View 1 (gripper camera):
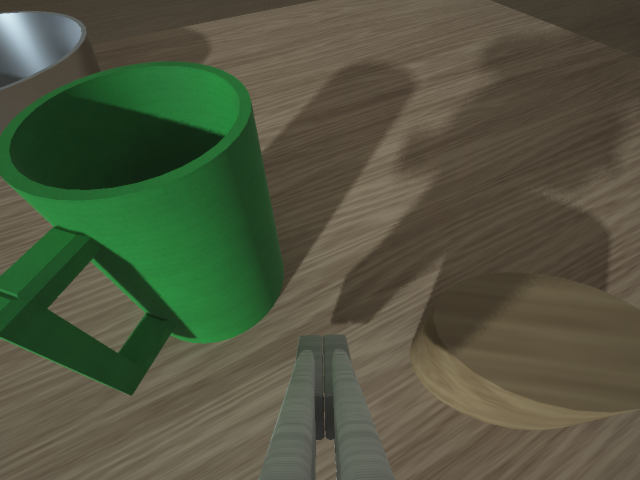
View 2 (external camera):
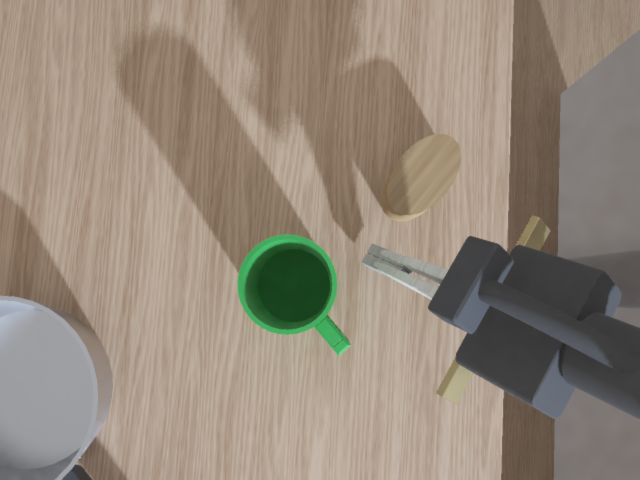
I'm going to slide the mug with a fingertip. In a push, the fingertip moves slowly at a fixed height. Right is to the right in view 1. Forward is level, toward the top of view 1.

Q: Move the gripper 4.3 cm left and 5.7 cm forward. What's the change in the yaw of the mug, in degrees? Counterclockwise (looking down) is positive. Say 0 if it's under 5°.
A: 43

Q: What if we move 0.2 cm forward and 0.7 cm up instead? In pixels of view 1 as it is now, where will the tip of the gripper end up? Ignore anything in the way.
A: (322, 339)

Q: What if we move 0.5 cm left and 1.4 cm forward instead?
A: (310, 317)
